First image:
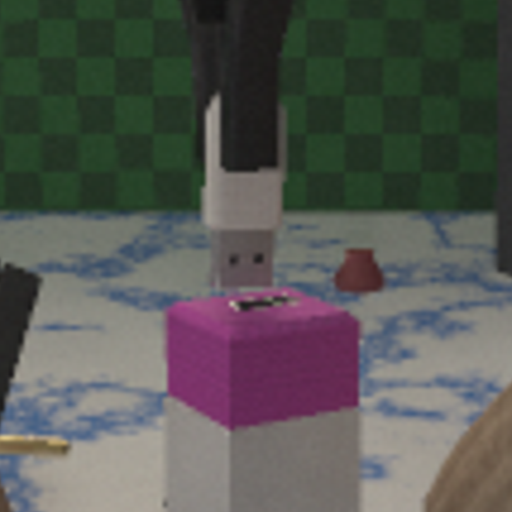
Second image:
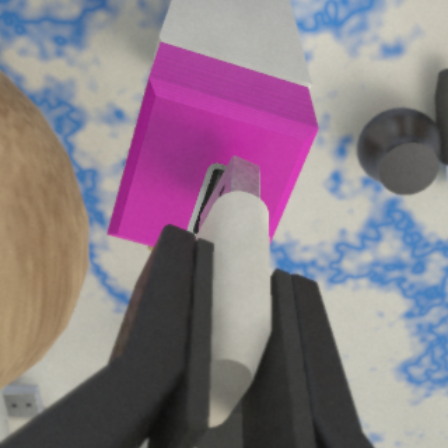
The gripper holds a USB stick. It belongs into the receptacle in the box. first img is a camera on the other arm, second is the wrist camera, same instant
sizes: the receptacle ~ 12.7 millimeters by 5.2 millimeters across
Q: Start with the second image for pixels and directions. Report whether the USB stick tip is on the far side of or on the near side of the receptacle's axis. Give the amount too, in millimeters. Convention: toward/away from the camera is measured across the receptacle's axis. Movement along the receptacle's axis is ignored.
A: Near side, 5 mm
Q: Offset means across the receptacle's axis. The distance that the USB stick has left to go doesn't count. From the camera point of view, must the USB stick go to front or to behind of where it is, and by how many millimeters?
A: To behind, 5 mm
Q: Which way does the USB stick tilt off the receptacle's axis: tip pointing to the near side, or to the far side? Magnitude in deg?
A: Near side, 1.4°
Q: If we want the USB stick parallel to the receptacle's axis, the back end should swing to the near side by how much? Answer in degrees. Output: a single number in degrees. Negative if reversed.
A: 1.4
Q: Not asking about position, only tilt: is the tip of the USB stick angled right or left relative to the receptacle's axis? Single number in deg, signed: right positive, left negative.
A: 1.3
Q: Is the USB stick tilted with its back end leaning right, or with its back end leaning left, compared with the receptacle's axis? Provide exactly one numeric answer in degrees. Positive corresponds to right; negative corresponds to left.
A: -1.3
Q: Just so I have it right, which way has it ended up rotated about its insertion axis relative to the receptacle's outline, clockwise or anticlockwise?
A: Clockwise
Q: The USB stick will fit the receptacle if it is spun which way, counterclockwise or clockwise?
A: counterclockwise
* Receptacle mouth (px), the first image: [264, 302]
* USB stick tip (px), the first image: [240, 285]
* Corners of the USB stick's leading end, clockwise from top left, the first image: [208, 284], [264, 281], [273, 286], [216, 290]
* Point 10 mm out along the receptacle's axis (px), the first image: [264, 253]
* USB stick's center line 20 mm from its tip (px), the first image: [244, 185]
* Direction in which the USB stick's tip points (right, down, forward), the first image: [-0.04, 0.97, 0.23]
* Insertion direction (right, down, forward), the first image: [-0.01, 0.97, 0.23]
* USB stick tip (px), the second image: [229, 191]
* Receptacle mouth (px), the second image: [218, 205]
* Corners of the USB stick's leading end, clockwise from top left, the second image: [233, 153], [260, 165], [226, 226], [200, 215]
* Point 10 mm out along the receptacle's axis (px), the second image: [216, 240]
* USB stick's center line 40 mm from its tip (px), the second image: [215, 394]
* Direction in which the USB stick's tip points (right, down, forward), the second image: [0.04, -0.53, 0.85]
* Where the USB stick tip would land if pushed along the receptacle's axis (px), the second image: [230, 178]
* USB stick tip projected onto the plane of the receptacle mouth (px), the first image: [241, 305]
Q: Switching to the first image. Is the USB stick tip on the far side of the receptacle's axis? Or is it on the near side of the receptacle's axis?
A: Near side
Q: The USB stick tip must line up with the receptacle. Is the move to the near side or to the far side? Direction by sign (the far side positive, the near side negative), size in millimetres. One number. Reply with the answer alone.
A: 2
